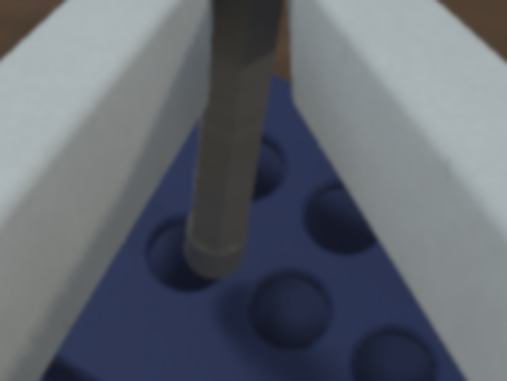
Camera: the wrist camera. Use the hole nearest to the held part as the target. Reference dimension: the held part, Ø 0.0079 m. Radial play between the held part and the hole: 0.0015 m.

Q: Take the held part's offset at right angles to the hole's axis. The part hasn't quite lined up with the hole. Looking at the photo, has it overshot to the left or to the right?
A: It has overshot to the right.

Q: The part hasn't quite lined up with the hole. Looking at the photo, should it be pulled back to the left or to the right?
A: It should be pulled back to the left.

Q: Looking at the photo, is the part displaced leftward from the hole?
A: No

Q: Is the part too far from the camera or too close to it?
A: Too close to the camera, by 3.7 mm.

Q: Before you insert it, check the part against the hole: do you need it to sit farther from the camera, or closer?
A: Farther

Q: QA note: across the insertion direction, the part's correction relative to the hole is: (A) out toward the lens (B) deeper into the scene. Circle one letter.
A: B

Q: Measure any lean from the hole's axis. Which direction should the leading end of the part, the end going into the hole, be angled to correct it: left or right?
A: right

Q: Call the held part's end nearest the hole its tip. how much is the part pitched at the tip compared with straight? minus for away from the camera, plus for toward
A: -2°
